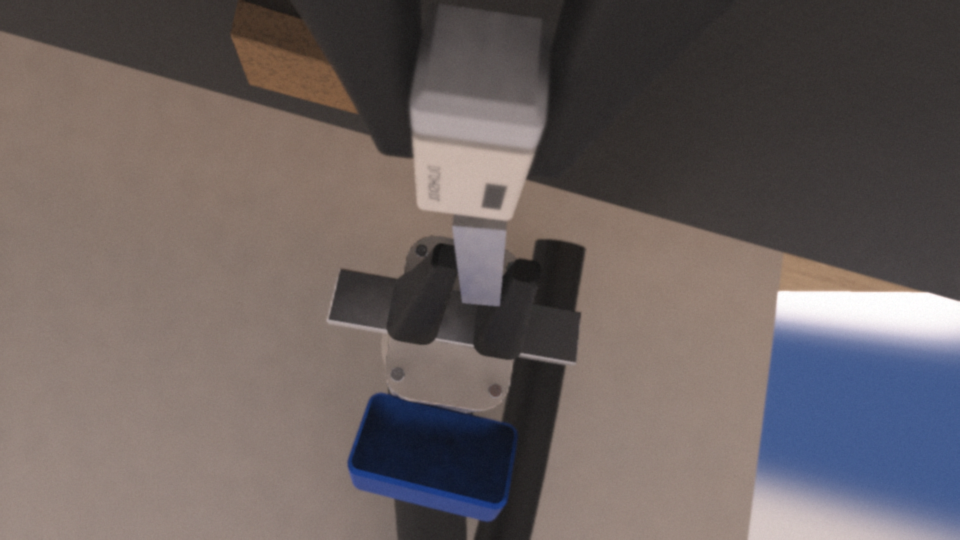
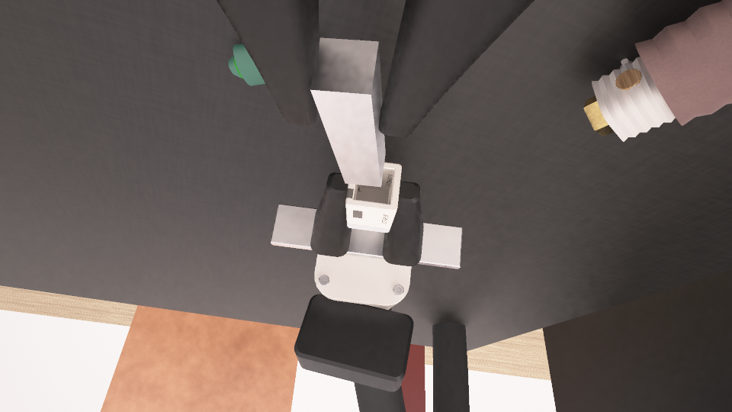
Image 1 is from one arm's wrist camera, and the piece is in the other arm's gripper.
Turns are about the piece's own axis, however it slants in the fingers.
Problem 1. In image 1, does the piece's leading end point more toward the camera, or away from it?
toward

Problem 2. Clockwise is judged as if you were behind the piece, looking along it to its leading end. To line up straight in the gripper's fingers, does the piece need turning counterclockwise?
yes

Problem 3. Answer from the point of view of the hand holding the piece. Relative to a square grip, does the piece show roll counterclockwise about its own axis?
no

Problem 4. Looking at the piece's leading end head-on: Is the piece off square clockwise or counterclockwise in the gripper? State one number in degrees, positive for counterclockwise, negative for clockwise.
2

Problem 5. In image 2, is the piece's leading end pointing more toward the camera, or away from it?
away
